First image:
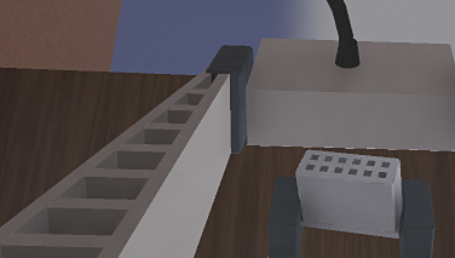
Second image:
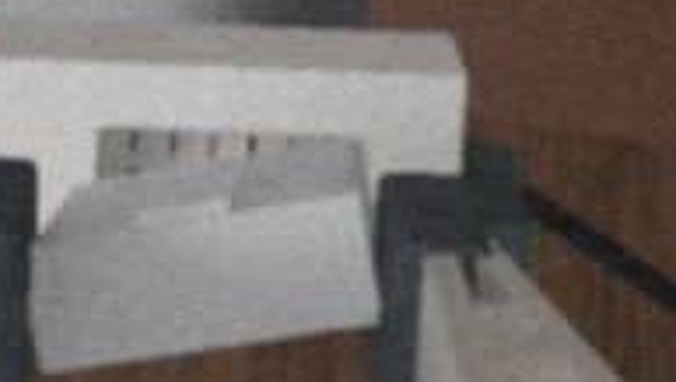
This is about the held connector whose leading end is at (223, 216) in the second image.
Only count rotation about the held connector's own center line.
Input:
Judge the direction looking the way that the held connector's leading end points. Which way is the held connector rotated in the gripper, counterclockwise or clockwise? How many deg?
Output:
Counterclockwise, 14°
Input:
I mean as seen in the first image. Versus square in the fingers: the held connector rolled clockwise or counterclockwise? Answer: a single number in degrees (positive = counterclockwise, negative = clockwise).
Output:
-14
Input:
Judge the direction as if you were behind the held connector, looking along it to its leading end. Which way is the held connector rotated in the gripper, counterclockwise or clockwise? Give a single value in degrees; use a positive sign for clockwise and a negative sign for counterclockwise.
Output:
-14
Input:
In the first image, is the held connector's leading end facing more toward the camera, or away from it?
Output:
Toward
